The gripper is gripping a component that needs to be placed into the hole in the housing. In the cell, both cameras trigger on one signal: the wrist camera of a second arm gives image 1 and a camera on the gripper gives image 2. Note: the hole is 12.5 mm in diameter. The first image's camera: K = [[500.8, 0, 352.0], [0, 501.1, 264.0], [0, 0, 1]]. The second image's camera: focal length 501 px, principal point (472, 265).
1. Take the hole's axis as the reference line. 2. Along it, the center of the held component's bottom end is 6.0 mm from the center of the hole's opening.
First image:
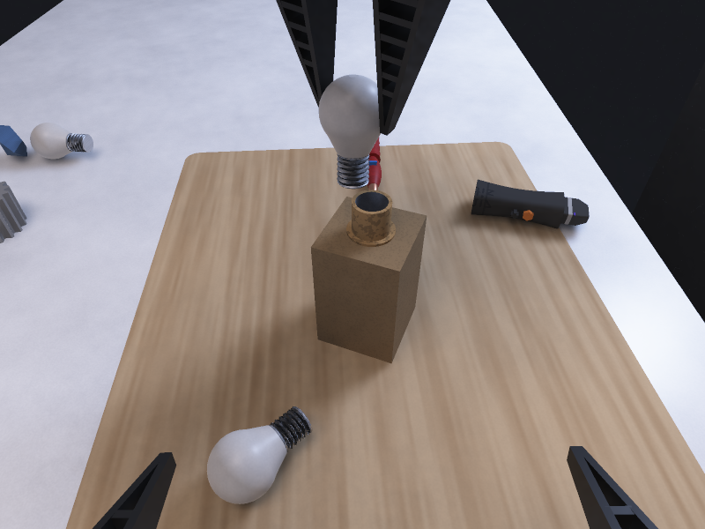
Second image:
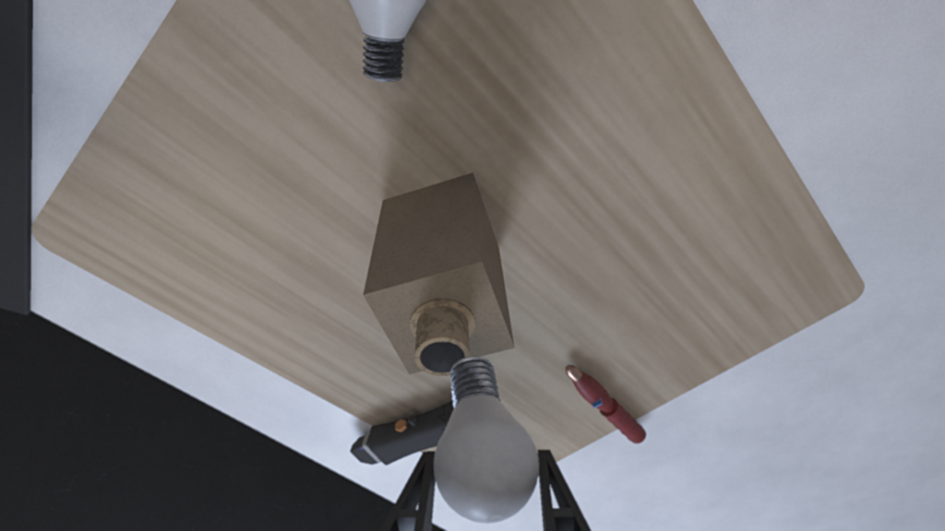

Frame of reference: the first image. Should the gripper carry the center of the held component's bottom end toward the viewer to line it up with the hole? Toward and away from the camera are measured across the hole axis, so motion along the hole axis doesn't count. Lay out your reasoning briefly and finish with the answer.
The first image: leading end at (353, 182), hole at (371, 201)
The second image: leading end at (471, 369), hole at (442, 357)
Let g be the gap along the axis, d the offset away from the first image's camera, and s the offset to the right in the first image
s ≈ -7.2 mm
In the first image it looks 6.9 mm out along the axis: 0.81 g + 0.59 d + 0.01 s = 6.9
In the second image it looks 7.8 mm across the axis (right is positive): 0.65 d - 0.76 s = 7.8
Solving: g = 6.0 mm, d = 3.6 mm
Answer: Yes
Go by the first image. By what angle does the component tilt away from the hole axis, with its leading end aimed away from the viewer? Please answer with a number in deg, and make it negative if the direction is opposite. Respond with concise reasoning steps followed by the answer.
Leading end at (353, 182)
30 mm back along its center line: (353, 101)
If it were straight, that would be at (353, 105)
The difference has a component of 5.6 px away from the viewer
At about 1.35 px/mm, that's 5.6 / 1.35 = 4.1 mm
Its back end leans asin(4.1 / 30) = 8° that way, so its leading end points toward the viewer
Answer: -8
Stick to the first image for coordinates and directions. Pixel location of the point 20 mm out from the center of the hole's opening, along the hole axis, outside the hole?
(373, 154)
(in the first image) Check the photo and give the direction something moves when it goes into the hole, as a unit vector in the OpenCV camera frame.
[0.00, 0.73, 0.68]
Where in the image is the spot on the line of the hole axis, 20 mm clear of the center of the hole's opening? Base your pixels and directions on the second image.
(442, 417)
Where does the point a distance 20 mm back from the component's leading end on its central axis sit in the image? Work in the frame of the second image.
(482, 438)
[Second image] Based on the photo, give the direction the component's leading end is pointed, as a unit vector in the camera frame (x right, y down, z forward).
[-0.13, -0.67, 0.73]
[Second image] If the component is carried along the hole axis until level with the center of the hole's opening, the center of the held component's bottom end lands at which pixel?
(470, 352)
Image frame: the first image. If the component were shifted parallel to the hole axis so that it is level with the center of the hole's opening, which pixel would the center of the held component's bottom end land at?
(353, 195)
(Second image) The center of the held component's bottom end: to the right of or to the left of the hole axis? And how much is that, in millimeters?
7.9 mm right
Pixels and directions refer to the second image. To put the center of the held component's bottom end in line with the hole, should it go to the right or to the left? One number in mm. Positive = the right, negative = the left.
-7.9
